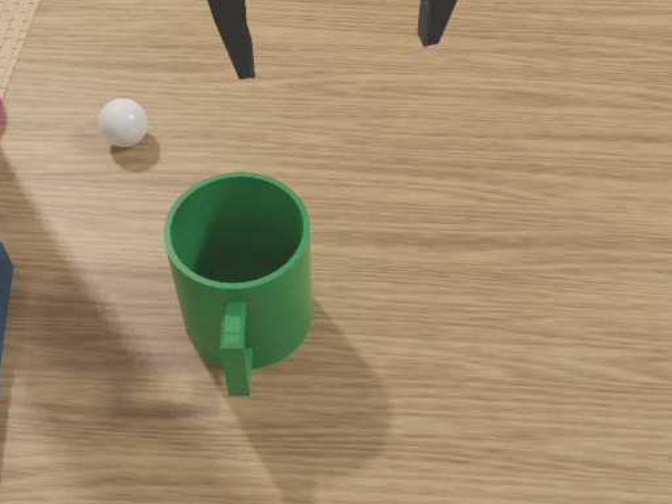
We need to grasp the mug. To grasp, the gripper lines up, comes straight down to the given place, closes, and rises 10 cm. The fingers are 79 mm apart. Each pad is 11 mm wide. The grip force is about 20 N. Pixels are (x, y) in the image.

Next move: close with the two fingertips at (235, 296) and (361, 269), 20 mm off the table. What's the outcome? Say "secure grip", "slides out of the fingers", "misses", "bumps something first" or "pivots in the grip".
secure grip
